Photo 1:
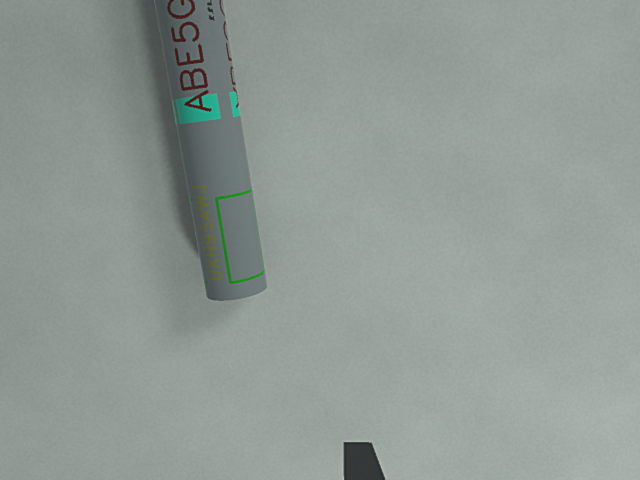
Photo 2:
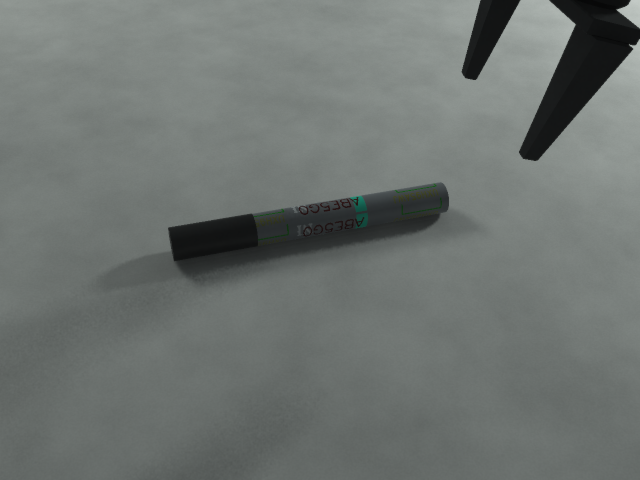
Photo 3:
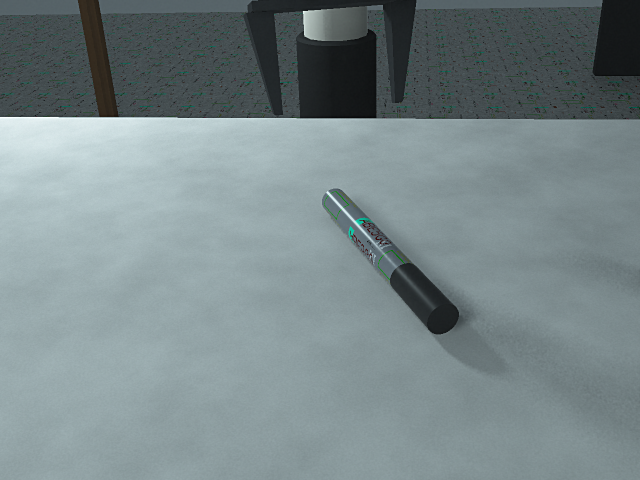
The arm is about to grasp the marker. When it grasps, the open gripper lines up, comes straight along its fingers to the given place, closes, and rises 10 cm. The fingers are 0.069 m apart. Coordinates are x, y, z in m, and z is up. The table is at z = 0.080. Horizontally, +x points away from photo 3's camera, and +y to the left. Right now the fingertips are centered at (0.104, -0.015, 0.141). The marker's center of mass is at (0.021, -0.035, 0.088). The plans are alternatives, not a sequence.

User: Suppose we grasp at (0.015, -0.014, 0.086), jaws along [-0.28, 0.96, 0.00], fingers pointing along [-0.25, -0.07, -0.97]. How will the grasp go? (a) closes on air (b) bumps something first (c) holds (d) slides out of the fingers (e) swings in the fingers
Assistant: c

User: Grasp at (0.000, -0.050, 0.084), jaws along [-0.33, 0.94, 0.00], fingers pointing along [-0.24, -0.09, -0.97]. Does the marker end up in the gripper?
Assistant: Yes.

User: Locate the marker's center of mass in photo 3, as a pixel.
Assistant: (380, 251)

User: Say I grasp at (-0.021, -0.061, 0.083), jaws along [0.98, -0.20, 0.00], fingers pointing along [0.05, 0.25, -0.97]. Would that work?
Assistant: No

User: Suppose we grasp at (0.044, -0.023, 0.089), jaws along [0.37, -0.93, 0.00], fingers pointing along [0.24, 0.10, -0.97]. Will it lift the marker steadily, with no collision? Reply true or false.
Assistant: true

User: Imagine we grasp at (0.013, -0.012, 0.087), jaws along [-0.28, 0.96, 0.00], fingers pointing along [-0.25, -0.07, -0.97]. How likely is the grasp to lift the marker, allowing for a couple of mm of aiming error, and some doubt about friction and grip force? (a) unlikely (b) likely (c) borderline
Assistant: b

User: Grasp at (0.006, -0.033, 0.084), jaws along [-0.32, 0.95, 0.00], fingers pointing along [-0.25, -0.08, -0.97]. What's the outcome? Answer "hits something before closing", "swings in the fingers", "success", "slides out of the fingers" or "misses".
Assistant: success

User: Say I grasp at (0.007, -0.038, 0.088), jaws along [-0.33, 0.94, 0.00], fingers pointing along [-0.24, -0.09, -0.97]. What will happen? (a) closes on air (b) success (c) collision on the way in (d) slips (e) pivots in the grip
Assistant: b
